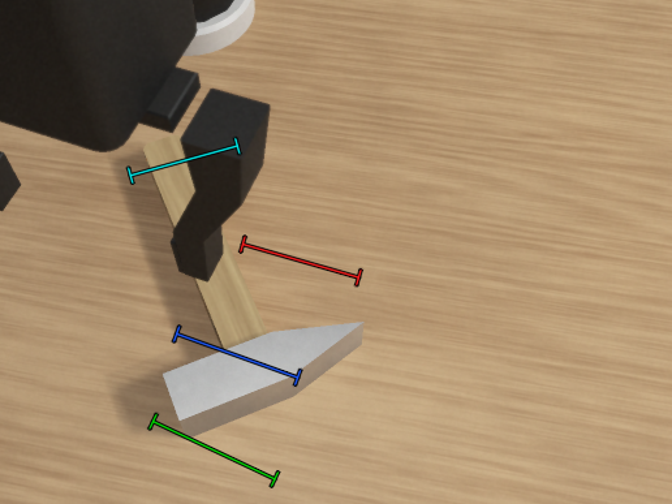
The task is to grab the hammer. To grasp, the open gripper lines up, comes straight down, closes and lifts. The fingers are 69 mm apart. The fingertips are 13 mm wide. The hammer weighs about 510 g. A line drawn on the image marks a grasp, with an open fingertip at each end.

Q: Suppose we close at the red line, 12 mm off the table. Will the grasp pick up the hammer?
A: No
